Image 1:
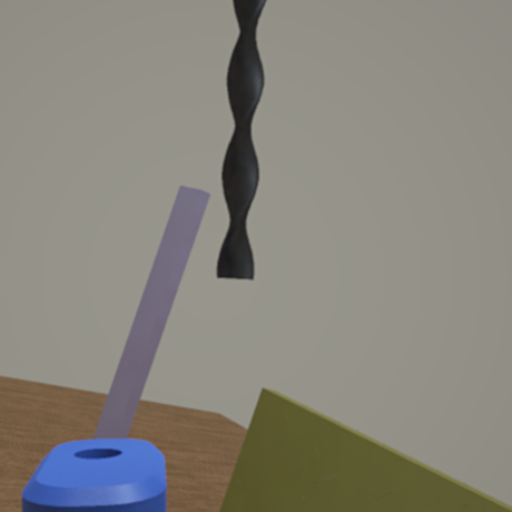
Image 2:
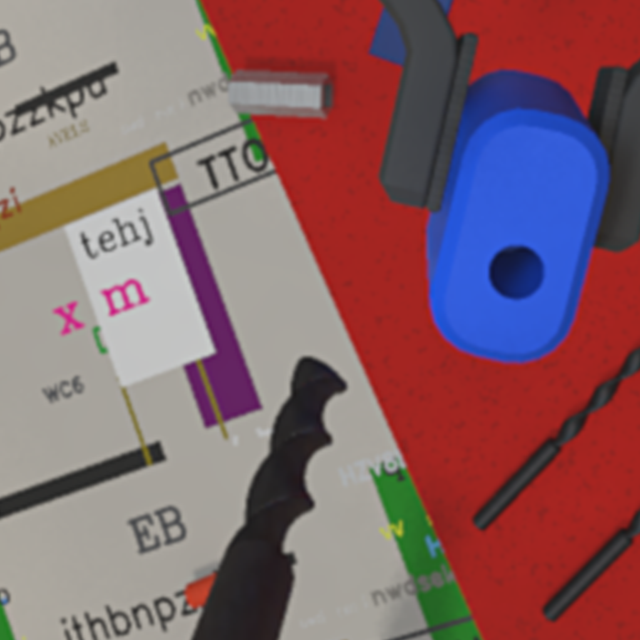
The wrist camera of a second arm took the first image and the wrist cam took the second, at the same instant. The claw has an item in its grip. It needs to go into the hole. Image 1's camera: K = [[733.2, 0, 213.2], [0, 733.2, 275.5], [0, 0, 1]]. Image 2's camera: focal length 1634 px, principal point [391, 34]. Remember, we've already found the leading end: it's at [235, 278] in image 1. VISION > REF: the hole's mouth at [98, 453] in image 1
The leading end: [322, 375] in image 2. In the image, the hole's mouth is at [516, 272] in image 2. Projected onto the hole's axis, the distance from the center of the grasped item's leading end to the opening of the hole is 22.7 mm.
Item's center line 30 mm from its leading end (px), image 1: [246, 71]
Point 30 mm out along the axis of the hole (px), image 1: [96, 223]
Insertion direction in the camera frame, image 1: [0.01, 1.00, -0.02]
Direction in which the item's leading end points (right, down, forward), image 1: [-0.05, 1.00, -0.02]
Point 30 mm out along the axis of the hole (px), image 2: [539, 365]
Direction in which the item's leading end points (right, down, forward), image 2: [0.07, -0.12, 0.99]
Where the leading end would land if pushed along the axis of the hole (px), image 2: [331, 303]
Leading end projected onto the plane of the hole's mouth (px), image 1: [236, 437]
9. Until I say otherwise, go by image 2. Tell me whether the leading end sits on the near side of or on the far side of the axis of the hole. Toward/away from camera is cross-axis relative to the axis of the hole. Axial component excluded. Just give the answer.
Far side
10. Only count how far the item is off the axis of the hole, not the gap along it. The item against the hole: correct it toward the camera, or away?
toward the camera
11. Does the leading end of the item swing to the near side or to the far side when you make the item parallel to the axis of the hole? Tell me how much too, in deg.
Near side, 1°
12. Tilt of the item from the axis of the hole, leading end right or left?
Right
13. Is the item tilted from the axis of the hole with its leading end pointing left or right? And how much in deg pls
Right, 4°
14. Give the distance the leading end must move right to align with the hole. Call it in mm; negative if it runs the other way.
21
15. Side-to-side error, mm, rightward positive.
-21 mm
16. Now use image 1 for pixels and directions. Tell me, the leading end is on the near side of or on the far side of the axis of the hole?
Far side
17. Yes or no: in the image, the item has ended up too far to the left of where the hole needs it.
No
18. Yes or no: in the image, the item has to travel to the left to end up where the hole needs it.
Yes
